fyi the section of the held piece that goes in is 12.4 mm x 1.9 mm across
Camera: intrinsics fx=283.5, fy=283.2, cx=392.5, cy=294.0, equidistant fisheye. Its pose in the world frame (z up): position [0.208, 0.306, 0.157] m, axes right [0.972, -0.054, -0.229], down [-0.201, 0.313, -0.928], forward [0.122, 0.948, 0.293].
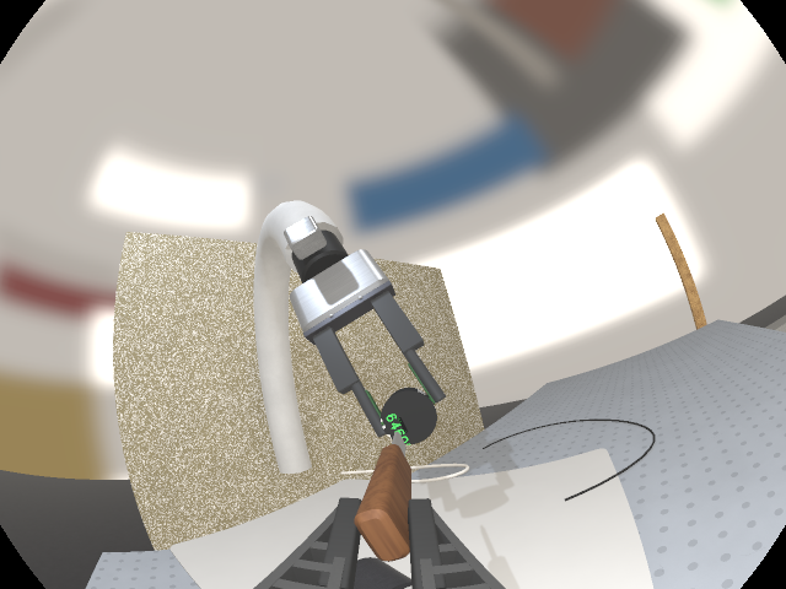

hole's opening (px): [402, 425]
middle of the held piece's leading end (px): [400, 436]
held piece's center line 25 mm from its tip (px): [399, 447]
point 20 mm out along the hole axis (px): [401, 431]
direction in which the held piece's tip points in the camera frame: [0.07, 0.25, 0.97]
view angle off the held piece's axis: 14.6 degrees

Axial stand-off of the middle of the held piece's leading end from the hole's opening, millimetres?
Unclear from nearly end-on: roughly 17 to 40 mm. A side view would help.
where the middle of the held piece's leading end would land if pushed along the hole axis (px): [402, 429]

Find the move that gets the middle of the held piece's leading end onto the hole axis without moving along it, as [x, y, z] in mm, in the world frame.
[1.3, -0.3, 3.0]

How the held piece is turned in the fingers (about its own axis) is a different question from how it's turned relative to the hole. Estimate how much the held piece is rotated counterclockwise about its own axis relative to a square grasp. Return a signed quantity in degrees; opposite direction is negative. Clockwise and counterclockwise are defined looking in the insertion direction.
25.9

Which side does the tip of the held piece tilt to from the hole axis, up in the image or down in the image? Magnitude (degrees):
0.1 degrees up

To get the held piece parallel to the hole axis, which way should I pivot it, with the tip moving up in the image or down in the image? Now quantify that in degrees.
0.1 degrees down

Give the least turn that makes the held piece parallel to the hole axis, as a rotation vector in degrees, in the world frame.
[0, 0, 0]

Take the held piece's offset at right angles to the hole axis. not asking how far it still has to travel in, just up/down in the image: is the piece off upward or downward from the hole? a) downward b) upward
a

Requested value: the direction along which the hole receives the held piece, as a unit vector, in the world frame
[0.13, 0.99, 0.04]
